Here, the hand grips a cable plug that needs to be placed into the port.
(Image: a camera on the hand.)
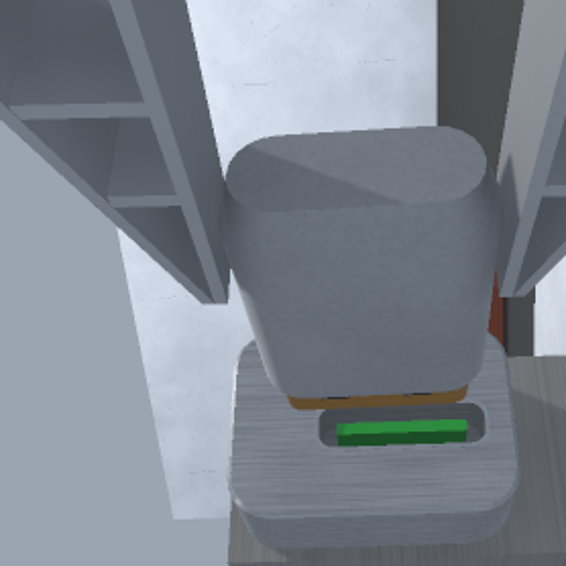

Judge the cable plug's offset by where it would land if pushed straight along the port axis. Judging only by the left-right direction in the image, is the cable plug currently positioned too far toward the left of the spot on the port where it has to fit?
Yes
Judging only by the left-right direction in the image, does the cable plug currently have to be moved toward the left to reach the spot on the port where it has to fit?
No
